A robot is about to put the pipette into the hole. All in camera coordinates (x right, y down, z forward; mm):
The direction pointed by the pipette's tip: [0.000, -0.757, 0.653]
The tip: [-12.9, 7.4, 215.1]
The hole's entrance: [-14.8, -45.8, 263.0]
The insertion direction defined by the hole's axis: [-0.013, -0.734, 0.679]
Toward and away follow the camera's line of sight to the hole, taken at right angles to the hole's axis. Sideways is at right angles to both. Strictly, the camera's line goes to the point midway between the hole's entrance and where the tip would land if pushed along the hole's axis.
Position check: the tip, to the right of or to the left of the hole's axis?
right
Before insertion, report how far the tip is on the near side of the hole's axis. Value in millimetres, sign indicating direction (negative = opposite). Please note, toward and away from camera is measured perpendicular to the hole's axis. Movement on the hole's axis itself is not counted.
-1
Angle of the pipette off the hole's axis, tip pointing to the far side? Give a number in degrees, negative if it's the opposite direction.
-2
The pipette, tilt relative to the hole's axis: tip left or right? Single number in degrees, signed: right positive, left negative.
+1
